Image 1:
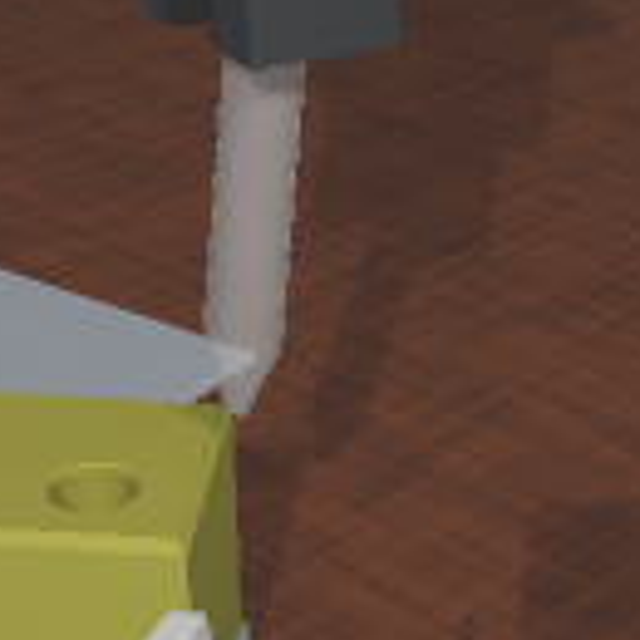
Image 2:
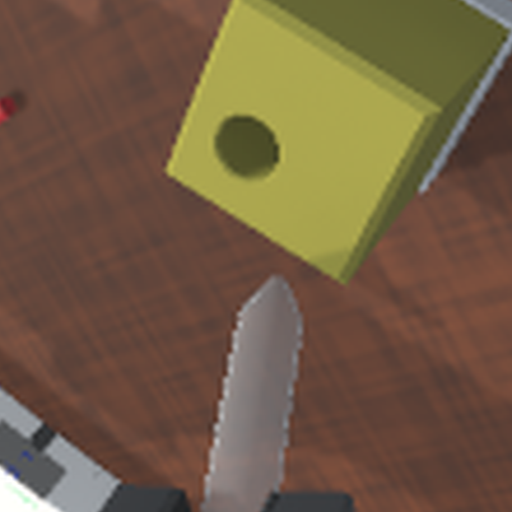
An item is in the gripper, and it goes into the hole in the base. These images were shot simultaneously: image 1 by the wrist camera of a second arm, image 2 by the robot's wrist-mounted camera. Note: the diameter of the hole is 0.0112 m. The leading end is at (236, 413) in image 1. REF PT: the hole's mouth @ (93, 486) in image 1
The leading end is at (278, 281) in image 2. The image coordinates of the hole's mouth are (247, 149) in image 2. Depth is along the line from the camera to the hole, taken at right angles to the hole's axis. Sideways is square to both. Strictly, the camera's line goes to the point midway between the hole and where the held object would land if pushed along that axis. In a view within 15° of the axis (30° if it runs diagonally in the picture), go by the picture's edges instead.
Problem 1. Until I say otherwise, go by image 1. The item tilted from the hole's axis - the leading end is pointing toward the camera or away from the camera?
toward
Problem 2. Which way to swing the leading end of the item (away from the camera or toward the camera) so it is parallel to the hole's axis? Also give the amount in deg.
away, 18.5°
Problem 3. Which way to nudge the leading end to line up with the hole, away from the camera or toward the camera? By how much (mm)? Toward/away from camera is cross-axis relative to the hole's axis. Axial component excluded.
toward, 10.9 mm
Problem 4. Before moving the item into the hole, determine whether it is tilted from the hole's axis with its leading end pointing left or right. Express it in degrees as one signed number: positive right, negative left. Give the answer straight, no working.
-7.4
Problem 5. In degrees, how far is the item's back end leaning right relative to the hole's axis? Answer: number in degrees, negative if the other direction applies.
7.4
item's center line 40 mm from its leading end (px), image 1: (260, 112)
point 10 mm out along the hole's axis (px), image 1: (87, 420)
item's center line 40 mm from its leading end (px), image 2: (244, 481)
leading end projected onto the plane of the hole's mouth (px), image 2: (288, 269)
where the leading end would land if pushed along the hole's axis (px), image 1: (237, 437)
